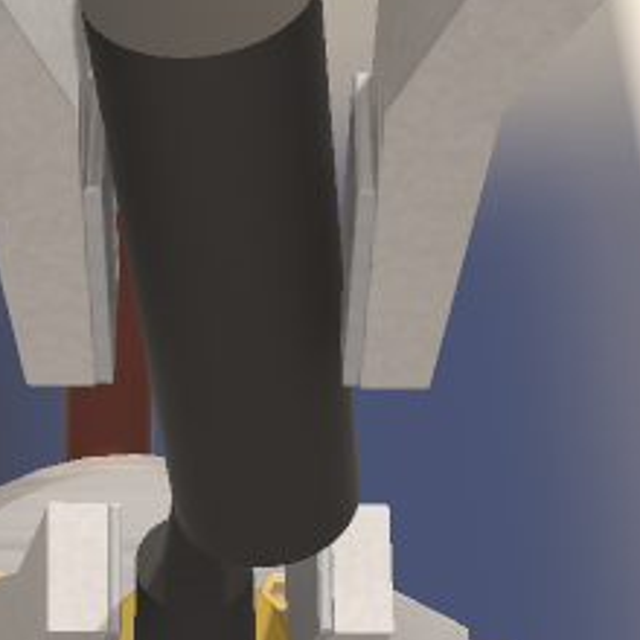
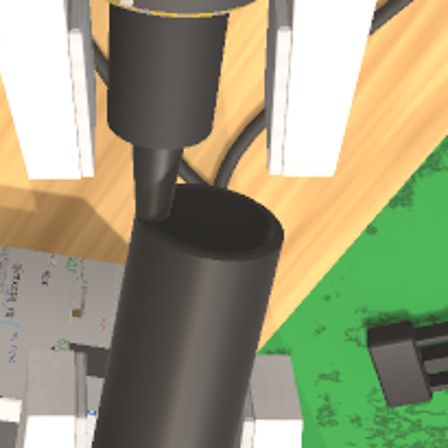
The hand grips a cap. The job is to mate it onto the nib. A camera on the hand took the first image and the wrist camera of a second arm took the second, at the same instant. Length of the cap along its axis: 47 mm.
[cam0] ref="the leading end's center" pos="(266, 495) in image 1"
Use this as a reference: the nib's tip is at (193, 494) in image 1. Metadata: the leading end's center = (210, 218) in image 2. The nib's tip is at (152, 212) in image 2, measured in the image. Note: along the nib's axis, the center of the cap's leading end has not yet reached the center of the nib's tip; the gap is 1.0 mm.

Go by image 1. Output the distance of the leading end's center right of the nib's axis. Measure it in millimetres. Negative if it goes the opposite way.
5.4
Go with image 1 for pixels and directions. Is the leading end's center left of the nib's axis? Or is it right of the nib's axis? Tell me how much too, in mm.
5.4 mm right
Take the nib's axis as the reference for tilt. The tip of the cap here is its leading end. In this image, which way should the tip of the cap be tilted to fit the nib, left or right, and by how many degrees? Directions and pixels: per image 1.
Left, 6 degrees
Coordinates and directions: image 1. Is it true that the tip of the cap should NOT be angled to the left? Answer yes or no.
no
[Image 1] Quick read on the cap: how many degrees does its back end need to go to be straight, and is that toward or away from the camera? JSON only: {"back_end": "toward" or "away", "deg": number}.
{"back_end": "toward", "deg": 4}
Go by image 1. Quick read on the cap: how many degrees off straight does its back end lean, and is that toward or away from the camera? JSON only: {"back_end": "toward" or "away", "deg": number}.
{"back_end": "away", "deg": 4}
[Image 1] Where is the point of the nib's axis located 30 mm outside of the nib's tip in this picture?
(189, 223)
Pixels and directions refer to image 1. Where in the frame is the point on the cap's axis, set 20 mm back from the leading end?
(242, 308)
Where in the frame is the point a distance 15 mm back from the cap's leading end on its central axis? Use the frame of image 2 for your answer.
(181, 354)
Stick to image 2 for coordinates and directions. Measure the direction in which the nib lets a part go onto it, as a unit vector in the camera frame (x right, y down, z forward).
[0.07, -0.83, -0.56]
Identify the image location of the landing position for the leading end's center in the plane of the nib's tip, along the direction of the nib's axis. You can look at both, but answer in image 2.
(211, 209)
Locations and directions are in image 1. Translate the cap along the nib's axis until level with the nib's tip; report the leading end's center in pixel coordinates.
(266, 502)
